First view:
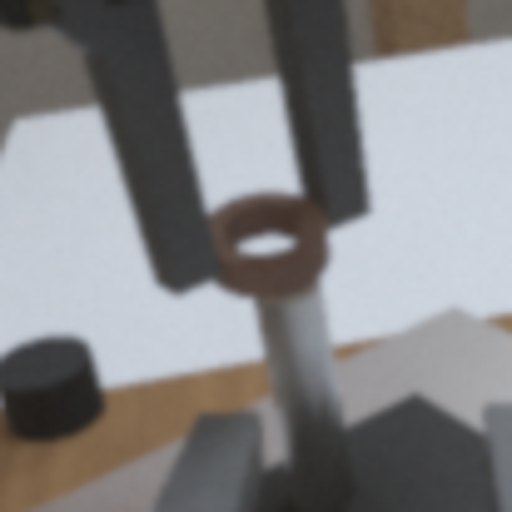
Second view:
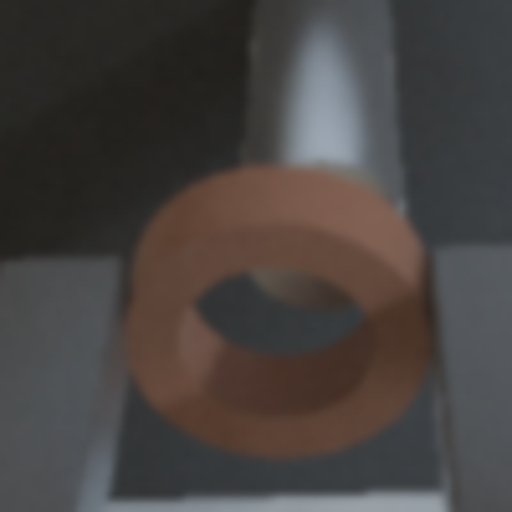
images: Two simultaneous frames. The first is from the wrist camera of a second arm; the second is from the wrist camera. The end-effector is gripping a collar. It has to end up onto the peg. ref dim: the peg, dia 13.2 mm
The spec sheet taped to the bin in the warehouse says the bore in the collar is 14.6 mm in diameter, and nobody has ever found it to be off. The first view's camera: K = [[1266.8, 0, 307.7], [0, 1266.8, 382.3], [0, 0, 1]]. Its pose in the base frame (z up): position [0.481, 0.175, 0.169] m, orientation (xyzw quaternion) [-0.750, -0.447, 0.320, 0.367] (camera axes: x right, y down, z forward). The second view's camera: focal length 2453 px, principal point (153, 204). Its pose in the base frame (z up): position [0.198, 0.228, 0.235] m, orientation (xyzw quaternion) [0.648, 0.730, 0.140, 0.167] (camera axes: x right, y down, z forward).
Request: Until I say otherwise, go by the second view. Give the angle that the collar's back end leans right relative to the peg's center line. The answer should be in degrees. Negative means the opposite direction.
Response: -1
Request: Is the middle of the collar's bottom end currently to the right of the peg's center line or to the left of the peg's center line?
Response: Left
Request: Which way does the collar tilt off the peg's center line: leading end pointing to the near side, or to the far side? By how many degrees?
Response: 12 degrees to the near side
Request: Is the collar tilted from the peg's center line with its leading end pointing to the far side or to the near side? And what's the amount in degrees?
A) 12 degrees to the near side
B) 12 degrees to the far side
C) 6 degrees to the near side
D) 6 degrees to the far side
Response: A
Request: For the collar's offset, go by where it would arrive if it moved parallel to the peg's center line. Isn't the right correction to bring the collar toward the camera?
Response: Yes
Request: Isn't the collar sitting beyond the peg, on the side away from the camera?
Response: Yes
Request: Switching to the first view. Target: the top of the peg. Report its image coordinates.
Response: (286, 286)
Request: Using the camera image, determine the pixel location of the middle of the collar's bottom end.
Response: (267, 260)
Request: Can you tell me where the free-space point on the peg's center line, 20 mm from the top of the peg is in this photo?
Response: (268, 188)
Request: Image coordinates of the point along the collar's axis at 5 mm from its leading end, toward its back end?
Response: (265, 238)
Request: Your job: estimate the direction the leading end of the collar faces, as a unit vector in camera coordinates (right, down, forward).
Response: [0.06, 0.73, 0.68]
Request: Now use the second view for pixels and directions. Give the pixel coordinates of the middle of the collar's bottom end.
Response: (280, 282)
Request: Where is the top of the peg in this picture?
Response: (321, 236)
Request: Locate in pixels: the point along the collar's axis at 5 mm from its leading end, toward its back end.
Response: (278, 324)
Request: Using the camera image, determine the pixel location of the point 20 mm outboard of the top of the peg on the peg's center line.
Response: (320, 356)
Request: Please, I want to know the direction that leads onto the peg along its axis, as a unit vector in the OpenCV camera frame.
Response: [0.06, -0.42, 0.90]
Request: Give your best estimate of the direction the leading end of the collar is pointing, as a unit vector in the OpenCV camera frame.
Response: [0.08, -0.60, 0.79]
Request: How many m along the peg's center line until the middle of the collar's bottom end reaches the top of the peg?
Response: 0.007 m
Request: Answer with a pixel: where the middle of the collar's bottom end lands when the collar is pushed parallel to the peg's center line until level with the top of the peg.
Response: (282, 243)
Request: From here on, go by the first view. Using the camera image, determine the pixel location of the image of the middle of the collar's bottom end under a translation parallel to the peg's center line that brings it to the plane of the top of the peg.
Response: (274, 293)
